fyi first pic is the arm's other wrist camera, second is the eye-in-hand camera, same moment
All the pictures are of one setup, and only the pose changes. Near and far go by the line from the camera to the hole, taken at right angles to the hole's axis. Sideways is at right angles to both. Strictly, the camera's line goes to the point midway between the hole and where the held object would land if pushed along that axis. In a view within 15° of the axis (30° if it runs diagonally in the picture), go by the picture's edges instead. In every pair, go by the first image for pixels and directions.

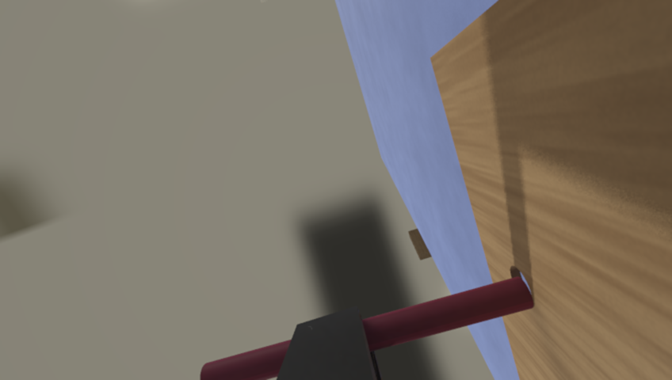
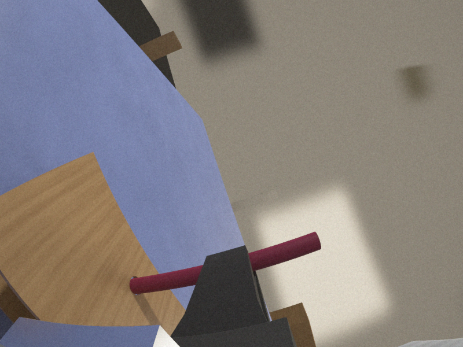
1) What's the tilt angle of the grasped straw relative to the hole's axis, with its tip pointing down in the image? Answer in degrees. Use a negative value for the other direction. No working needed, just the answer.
1
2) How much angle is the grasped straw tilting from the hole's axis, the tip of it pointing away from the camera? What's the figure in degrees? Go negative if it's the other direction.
1
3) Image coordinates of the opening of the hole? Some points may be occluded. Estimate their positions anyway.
x=520, y=284
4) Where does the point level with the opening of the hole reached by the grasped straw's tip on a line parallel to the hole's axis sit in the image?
x=525, y=291
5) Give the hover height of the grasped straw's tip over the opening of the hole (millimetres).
0.2 mm

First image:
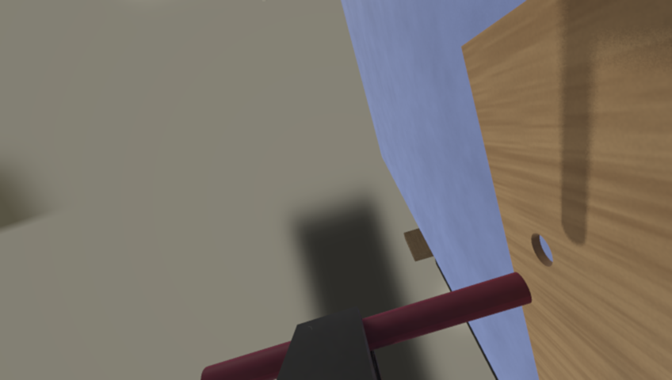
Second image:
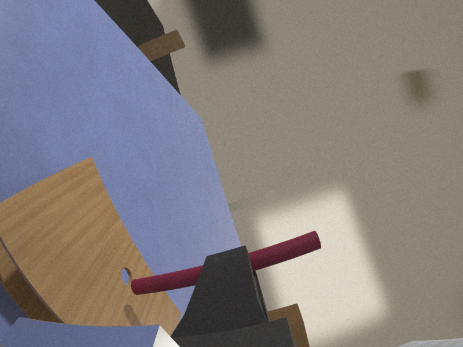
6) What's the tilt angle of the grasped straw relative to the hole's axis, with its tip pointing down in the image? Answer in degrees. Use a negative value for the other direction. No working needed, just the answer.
-1
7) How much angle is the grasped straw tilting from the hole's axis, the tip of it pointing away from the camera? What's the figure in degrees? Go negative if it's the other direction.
-1
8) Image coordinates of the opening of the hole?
x=541, y=249
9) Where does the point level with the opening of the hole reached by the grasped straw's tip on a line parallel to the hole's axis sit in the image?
x=572, y=273
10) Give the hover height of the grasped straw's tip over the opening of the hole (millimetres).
12.5 mm

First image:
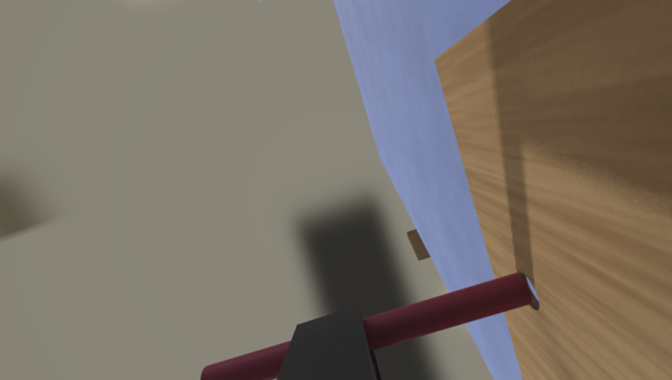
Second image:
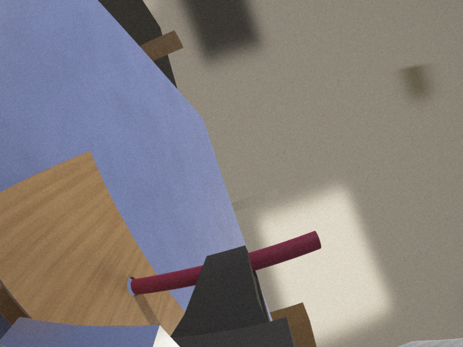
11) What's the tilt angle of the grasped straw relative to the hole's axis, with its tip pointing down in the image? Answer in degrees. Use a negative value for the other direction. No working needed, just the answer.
0
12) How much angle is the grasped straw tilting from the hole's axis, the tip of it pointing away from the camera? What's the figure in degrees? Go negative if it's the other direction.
0
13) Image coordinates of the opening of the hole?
x=527, y=290
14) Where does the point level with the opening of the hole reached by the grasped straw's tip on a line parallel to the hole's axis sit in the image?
x=526, y=287
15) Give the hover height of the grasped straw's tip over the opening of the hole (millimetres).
0.8 mm

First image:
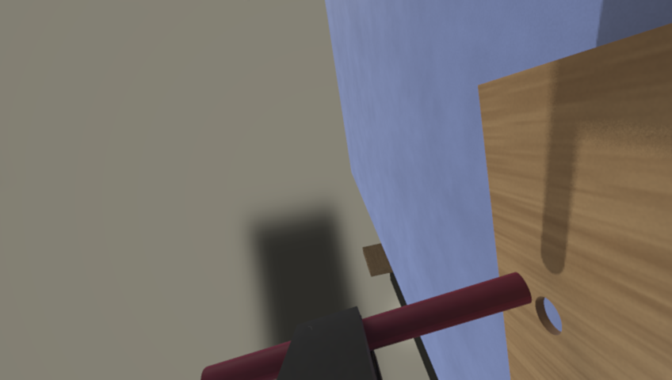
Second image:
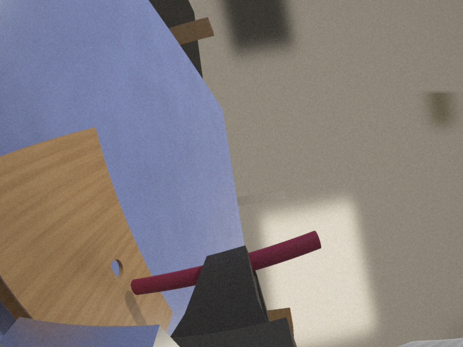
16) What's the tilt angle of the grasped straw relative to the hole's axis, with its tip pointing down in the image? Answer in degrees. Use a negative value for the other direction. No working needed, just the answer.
-4
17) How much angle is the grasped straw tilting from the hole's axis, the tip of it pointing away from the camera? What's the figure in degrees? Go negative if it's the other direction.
-9
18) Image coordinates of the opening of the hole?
x=547, y=315
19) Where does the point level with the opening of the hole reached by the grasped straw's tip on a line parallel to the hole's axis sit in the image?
x=548, y=281
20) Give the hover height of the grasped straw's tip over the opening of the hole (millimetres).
7.0 mm
